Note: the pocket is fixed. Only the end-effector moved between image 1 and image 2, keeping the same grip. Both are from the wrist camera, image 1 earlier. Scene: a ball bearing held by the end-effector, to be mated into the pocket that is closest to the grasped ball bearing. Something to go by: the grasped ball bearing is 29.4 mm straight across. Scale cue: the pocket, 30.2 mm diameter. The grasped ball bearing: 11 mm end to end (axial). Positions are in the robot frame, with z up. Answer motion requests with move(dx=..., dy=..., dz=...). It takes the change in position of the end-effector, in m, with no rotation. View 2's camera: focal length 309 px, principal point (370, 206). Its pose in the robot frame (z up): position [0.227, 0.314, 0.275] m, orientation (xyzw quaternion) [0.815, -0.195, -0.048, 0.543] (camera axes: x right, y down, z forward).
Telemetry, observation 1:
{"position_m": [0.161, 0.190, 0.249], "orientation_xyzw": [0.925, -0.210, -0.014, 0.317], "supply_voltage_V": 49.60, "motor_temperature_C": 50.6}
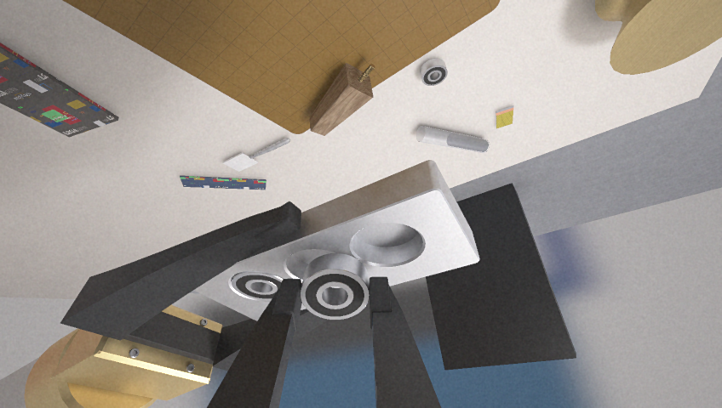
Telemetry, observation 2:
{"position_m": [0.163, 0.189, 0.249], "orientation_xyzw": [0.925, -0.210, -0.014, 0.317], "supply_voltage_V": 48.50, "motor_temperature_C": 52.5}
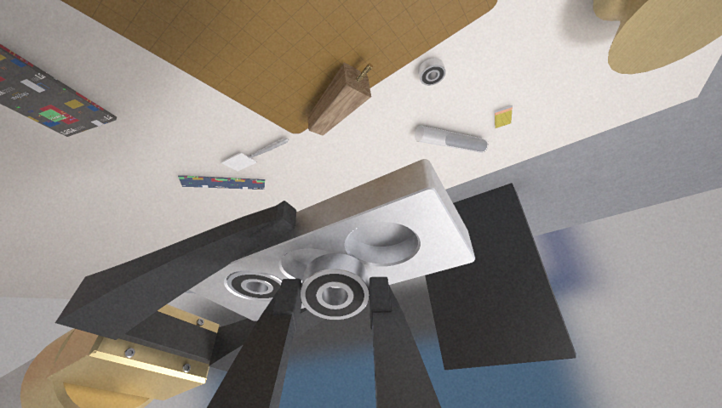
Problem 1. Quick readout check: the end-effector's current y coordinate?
0.189 m
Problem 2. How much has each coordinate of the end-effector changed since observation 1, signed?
[0.002, -0.001, 0.000]
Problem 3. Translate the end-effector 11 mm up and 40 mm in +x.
move(dx=0.040, dy=0.000, dz=0.011)
